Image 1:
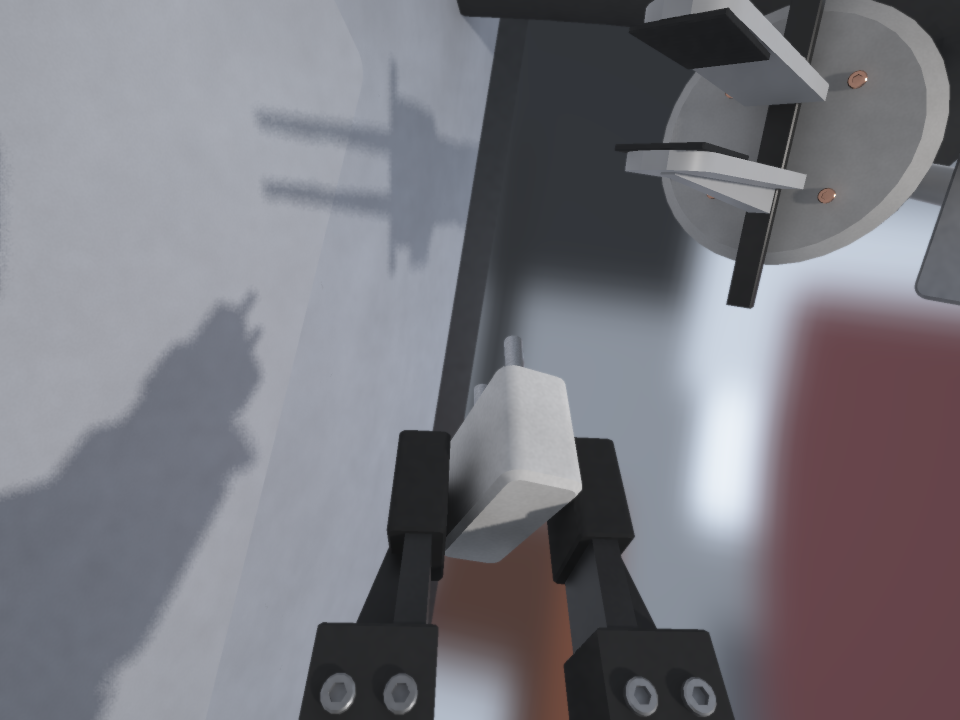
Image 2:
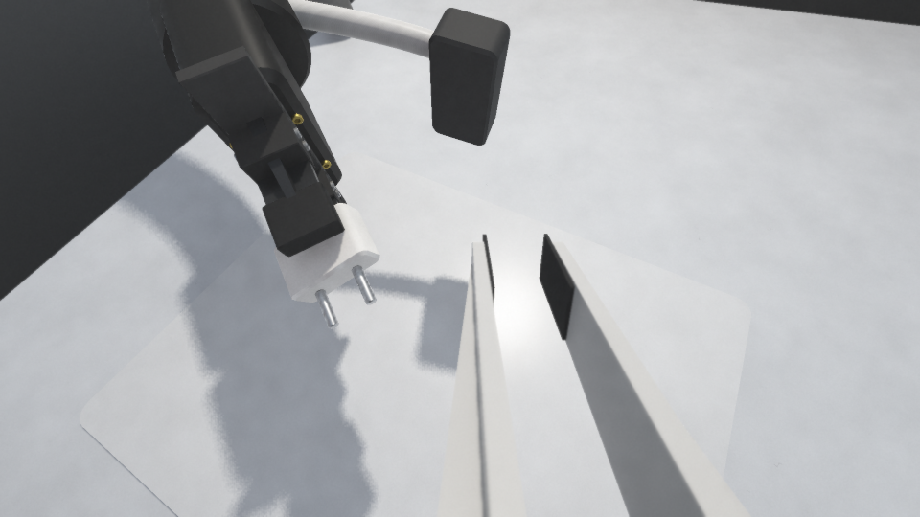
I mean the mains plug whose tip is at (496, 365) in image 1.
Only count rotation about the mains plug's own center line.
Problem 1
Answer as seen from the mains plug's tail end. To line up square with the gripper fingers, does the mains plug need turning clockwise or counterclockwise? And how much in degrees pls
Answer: Counterclockwise, 18°
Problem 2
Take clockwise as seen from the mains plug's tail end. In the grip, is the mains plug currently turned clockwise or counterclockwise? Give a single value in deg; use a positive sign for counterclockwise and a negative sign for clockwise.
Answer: -18
